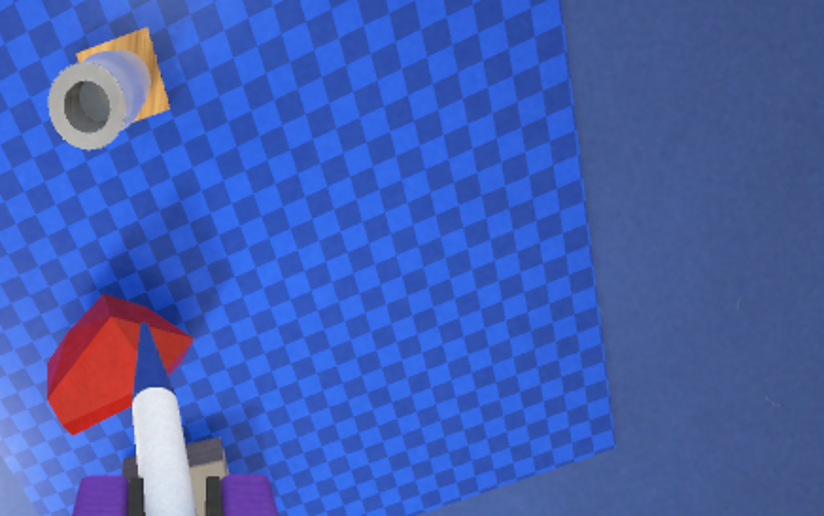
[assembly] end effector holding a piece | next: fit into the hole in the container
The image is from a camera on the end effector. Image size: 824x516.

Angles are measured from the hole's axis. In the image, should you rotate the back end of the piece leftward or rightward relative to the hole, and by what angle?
Leftward, 6°

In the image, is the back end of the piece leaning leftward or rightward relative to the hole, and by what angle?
Rightward, 6°

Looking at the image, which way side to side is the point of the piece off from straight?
Left

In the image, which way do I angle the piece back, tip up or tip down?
Tip down

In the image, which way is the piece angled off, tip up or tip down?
Tip up

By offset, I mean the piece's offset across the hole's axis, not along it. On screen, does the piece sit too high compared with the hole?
No

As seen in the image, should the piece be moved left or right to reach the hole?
Left

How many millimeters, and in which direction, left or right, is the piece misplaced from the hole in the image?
10.6 mm, right

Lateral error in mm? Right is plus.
10.6 mm
